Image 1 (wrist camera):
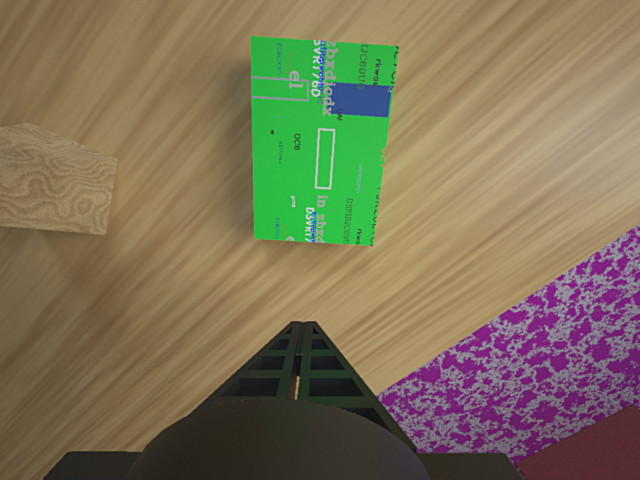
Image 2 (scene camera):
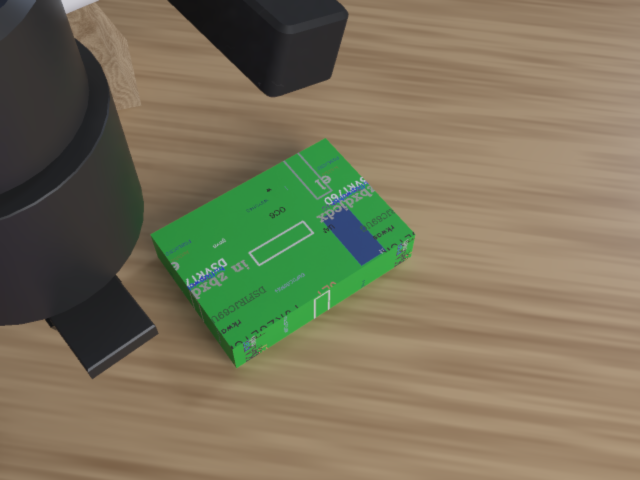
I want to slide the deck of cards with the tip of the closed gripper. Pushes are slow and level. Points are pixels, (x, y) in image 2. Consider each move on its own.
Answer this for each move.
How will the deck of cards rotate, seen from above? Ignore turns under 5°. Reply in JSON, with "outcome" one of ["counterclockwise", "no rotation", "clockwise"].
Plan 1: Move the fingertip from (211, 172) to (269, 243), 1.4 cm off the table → {"outcome": "counterclockwise"}
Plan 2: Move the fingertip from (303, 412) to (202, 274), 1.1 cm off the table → {"outcome": "clockwise"}
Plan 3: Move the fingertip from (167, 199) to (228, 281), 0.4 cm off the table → {"outcome": "counterclockwise"}
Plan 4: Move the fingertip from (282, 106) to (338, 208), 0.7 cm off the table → {"outcome": "clockwise"}
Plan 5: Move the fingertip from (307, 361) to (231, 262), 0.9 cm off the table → {"outcome": "clockwise"}
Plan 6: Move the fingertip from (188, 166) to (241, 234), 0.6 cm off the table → {"outcome": "counterclockwise"}
